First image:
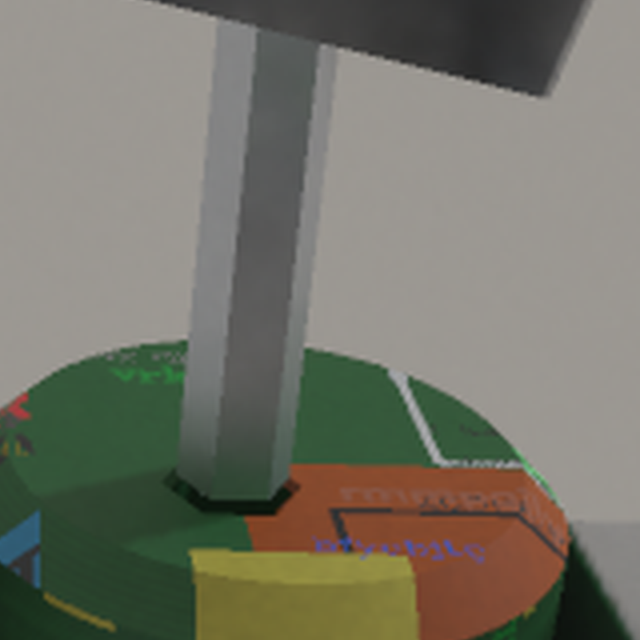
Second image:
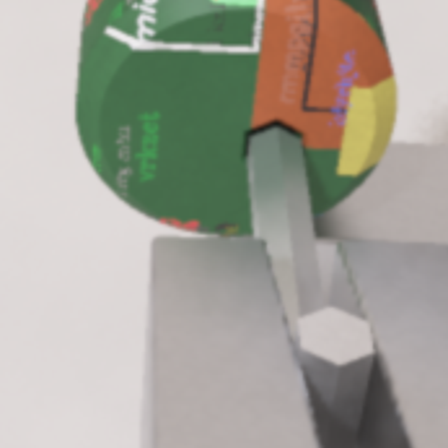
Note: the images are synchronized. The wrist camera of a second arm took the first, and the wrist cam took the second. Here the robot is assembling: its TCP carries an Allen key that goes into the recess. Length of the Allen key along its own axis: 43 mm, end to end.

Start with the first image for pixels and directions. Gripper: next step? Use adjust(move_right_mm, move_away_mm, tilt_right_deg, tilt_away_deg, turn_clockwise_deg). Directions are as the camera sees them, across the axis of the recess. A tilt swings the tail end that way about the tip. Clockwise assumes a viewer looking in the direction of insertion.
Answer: adjust(0.0, 0.0, 0, 0, 0)
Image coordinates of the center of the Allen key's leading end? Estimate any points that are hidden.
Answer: (232, 481)
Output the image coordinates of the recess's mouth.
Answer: (231, 484)
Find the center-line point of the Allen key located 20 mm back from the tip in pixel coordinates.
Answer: (271, 99)
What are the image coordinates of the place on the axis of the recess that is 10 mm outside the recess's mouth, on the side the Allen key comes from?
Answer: (251, 301)
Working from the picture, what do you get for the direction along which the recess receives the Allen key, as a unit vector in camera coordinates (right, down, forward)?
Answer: [-0.03, 0.91, 0.42]
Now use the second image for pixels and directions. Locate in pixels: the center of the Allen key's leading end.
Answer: (273, 148)
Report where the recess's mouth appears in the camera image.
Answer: (273, 147)
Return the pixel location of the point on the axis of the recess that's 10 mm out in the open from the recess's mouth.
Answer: (281, 212)
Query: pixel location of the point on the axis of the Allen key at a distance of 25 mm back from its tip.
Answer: (294, 329)
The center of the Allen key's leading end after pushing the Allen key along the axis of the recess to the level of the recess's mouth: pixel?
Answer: (273, 147)
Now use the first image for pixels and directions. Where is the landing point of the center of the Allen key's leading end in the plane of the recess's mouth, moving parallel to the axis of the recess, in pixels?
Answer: (231, 484)
